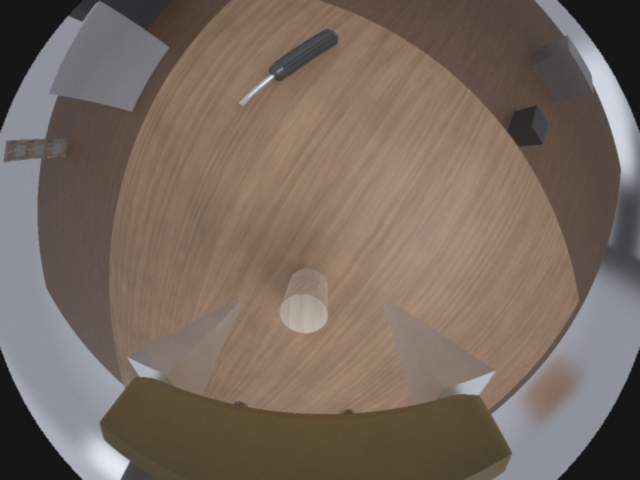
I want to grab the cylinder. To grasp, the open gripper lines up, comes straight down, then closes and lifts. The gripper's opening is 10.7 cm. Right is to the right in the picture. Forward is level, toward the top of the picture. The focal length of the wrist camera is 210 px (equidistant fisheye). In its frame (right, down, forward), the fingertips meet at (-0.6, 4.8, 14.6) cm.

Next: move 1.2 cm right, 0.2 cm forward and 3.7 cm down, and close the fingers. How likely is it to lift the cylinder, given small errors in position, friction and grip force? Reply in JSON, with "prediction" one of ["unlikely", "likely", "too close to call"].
{"prediction": "unlikely"}

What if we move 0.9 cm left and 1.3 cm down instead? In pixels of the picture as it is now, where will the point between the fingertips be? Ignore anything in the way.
(301, 296)

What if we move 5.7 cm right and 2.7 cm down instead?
(379, 287)

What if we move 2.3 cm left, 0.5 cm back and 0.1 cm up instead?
(280, 310)

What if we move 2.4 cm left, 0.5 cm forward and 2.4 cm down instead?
(283, 284)

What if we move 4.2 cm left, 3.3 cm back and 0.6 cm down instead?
(263, 331)

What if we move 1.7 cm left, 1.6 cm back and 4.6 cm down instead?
(296, 293)

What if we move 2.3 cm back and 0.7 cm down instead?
(312, 324)
